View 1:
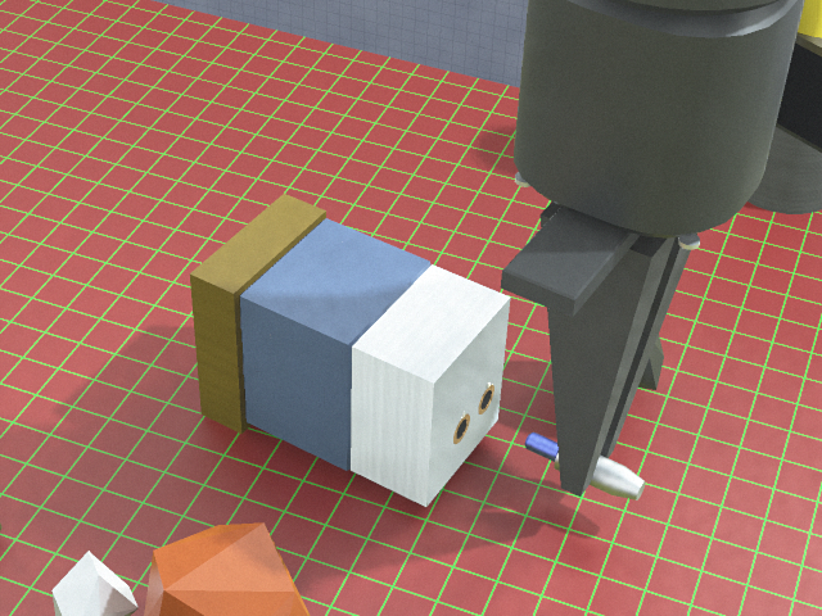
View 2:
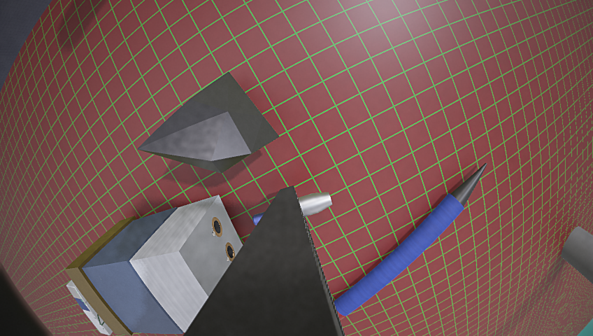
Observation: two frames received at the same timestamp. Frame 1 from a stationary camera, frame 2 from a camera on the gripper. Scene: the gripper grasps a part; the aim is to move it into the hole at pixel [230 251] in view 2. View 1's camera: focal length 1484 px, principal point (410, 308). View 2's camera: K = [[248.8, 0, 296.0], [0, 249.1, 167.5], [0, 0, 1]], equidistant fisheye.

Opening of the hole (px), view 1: (461, 429)
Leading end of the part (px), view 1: (528, 439)
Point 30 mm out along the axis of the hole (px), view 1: (553, 471)
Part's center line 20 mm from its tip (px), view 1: (589, 467)
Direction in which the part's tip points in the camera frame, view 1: [-0.85, -0.37, 0.38]
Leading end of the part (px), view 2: (254, 220)
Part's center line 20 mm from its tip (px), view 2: (295, 209)
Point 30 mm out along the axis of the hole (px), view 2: (289, 237)
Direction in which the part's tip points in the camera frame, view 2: [-0.95, 0.30, 0.09]
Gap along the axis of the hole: 16.5 mm
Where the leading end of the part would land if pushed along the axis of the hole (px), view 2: (223, 229)
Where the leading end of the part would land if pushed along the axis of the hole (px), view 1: (479, 417)
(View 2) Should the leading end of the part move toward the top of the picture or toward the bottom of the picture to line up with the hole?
Down
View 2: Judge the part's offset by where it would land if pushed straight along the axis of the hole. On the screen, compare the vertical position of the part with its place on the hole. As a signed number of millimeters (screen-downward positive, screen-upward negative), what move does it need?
+11.5 mm
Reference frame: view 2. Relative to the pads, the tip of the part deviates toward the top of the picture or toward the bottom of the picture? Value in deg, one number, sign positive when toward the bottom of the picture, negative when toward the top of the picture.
0
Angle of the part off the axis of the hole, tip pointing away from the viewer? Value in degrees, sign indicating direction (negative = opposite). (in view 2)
0
